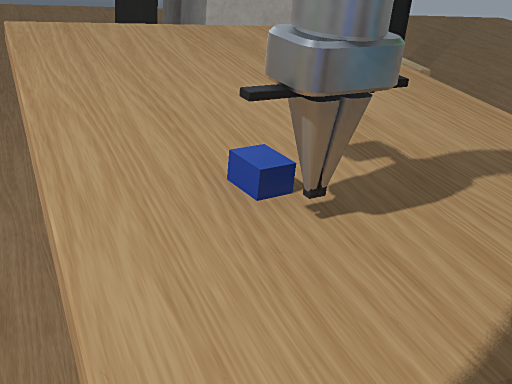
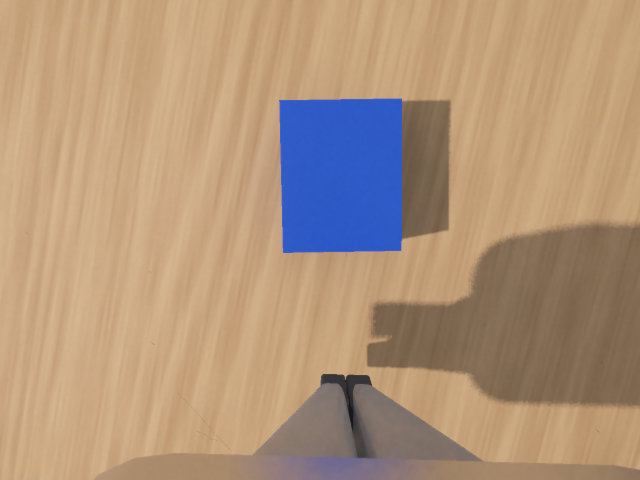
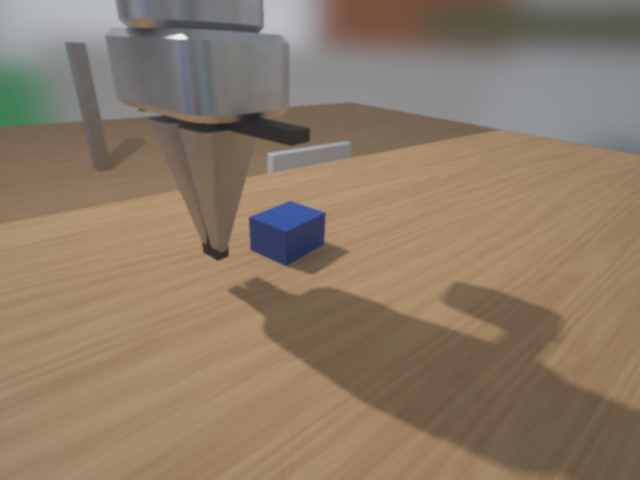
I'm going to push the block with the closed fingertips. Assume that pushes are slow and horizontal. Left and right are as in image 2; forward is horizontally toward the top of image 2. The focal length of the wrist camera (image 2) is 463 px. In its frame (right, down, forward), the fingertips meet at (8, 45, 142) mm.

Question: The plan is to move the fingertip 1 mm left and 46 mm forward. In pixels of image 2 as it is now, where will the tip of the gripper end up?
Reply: (341, 237)

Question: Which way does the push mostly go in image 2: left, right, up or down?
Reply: up

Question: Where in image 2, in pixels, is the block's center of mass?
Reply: (339, 178)

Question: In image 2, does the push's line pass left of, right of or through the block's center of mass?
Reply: Through it

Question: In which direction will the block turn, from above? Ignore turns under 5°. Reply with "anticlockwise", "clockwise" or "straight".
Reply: straight
